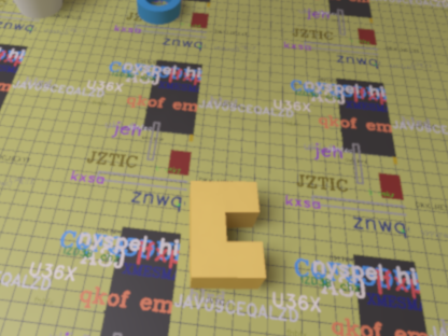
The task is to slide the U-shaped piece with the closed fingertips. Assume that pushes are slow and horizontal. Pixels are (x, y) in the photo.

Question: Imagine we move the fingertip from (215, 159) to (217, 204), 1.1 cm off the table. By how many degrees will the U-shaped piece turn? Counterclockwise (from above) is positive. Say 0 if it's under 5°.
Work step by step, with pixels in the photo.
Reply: In the photo, it goes mostly down.
The center of mass is at (220, 234).
The push's line passes through the center of mass.
Pushing down, through the center of mass, slides it with almost no turn.
Answer: 0
